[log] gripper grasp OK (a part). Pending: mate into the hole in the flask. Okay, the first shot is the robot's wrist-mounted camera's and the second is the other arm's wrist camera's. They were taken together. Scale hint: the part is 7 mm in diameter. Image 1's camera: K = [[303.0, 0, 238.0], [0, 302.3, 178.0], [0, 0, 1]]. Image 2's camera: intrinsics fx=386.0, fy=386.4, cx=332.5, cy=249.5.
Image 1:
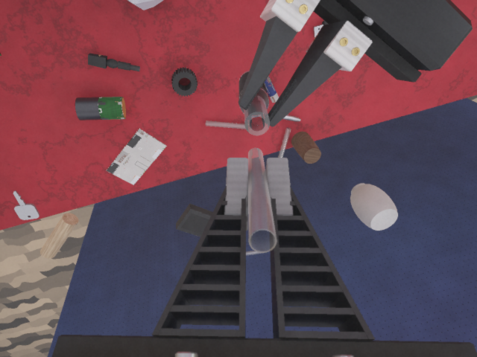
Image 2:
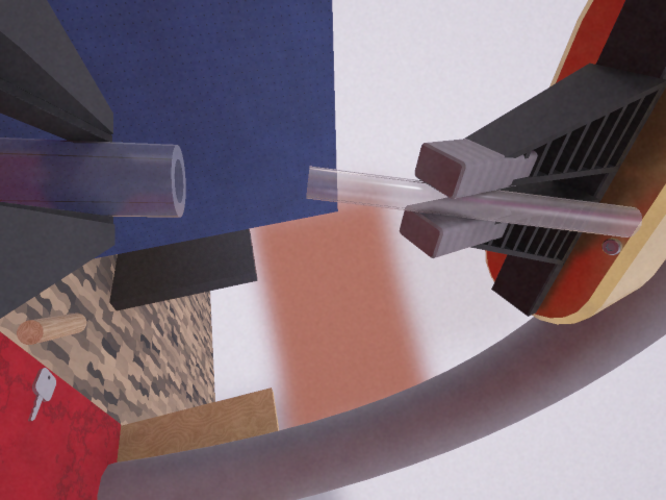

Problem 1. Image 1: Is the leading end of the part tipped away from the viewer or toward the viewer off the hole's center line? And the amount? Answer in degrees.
away, 10.1 degrees
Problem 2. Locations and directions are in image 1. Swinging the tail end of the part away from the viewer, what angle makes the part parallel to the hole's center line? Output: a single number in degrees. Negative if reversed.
10.1
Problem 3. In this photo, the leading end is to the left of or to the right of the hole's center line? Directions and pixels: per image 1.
left
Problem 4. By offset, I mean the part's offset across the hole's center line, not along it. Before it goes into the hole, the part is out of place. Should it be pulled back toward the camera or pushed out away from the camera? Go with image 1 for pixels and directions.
Pulled back
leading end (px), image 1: x=255, y=154
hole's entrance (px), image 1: x=257, y=123
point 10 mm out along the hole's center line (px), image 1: x=258, y=131
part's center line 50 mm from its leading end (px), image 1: x=259, y=199
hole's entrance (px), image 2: x=179, y=181
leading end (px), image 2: x=308, y=182
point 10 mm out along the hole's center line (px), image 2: x=233, y=182
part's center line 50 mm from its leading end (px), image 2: x=529, y=209
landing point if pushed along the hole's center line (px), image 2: x=185, y=179
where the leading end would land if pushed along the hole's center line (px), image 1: x=253, y=134
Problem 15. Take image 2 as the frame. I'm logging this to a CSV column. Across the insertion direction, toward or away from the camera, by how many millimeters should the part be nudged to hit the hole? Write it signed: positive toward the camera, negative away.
6.1
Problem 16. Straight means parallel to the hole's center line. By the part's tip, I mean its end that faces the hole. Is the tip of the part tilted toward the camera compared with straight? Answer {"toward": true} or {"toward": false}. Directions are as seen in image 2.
{"toward": false}
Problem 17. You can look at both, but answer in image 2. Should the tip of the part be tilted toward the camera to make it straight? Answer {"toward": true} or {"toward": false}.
{"toward": true}
